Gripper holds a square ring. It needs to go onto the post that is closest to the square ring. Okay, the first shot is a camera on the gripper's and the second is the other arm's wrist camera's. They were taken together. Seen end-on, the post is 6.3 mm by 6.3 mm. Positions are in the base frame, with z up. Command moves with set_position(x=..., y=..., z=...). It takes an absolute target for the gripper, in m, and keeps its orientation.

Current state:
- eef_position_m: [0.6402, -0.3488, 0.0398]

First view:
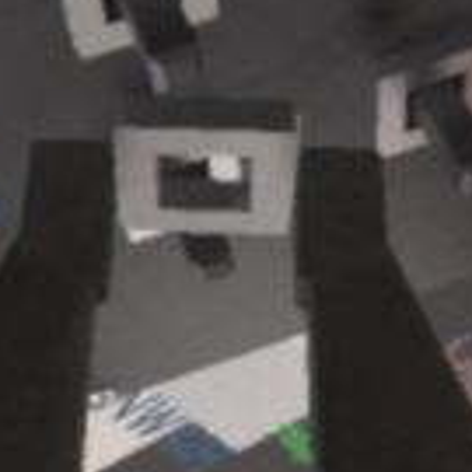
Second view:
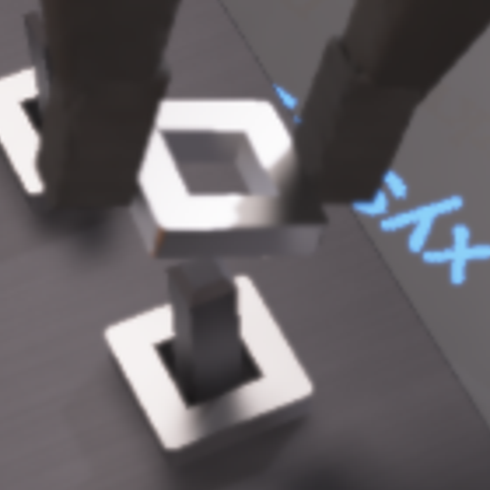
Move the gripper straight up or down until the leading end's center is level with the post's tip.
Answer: set_position(x=0.6402, y=-0.3488, z=0.0276)
